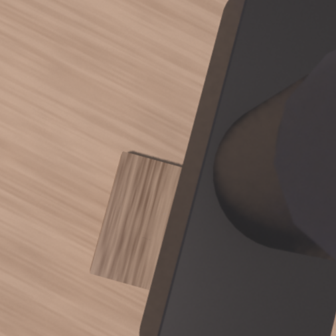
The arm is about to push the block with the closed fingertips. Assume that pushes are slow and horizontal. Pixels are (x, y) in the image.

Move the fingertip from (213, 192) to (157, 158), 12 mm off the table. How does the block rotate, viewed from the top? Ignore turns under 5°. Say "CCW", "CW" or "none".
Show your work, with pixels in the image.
In the image, it goes mostly left.
The center of mass is at (134, 219).
The push's line passes above the center of mass.
Pushing left, above the center of mass, turns it counterclockwise.
Answer: CCW
